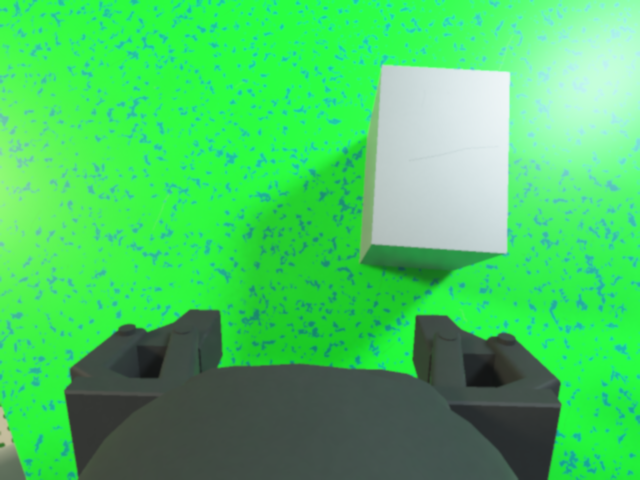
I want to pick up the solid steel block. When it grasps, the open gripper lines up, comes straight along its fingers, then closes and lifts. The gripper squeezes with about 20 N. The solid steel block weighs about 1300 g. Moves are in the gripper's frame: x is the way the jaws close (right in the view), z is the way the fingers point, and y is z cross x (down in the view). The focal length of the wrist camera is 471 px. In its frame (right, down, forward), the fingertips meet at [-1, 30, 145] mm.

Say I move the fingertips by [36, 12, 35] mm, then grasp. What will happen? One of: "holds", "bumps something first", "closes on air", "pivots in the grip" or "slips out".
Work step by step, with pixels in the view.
Open fingertips: [336, 320] and [491, 324]
Their height above the table: 30 mm
Way in: clear.
Between the pads: nothing. They close 17 mm to the side of it.
Answer: closes on air

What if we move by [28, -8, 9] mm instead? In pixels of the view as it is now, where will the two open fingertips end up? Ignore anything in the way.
[313, 301] and [498, 305]

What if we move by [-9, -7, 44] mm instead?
[224, 264] and [374, 267]

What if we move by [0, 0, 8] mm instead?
[228, 321] and [410, 326]

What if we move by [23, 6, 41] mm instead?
[303, 299] and [454, 302]

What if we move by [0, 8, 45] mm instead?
[248, 300] and [394, 303]

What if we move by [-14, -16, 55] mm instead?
[216, 235] and [360, 237]

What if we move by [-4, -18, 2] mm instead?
[208, 277] and [404, 281]
